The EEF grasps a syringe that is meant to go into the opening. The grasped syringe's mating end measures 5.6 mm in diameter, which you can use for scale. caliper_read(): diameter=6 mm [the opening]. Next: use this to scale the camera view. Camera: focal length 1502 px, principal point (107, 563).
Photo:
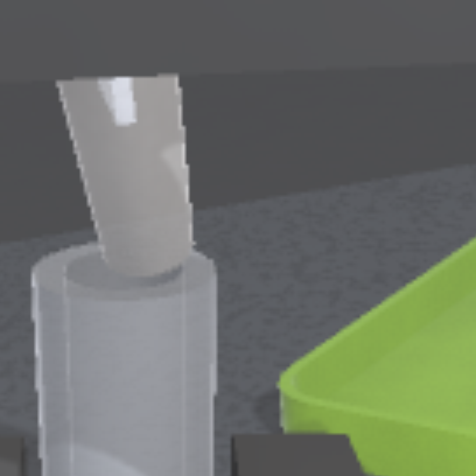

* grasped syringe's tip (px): (147, 247)
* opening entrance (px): (123, 269)
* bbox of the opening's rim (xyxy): [63, 250, 184, 289]
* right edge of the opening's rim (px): (184, 268)
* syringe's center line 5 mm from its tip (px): (132, 161)
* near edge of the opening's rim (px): (123, 289)
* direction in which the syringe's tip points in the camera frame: [0.16, 0.63, 0.76]
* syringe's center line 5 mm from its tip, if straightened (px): (146, 143)
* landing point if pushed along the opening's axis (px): (148, 269)
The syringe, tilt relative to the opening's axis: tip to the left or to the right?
right
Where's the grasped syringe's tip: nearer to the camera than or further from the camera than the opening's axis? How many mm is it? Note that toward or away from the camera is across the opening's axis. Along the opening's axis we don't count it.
nearer, 0.1 mm
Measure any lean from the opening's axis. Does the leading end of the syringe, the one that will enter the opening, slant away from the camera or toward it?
away
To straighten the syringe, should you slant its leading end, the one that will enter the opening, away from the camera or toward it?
toward
